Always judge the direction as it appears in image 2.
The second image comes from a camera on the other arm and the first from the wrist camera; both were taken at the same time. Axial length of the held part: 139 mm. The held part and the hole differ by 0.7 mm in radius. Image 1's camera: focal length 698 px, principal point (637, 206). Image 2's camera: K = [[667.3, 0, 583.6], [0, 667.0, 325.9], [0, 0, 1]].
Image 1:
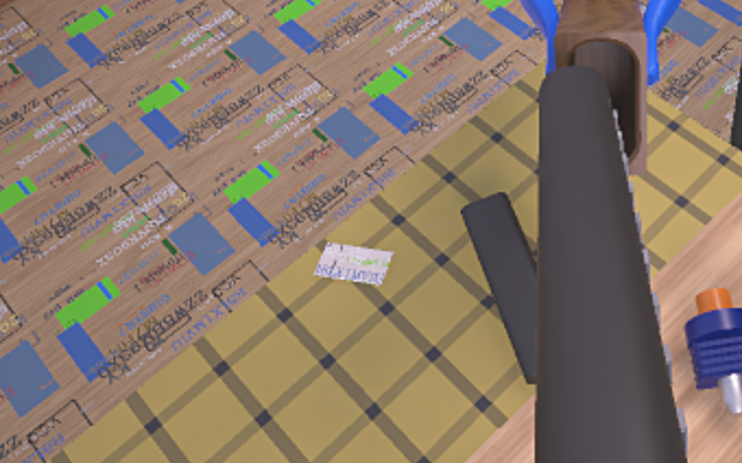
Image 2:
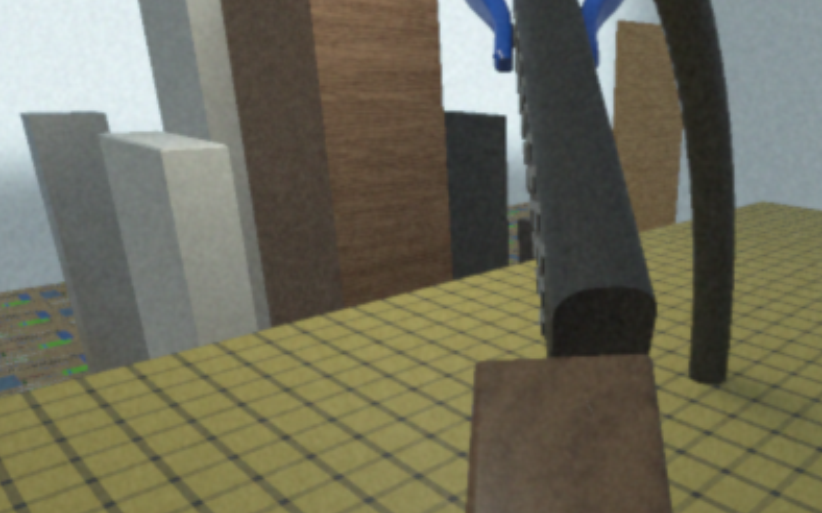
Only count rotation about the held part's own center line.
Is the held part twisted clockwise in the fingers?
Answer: yes
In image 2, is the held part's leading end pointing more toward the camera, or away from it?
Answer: toward
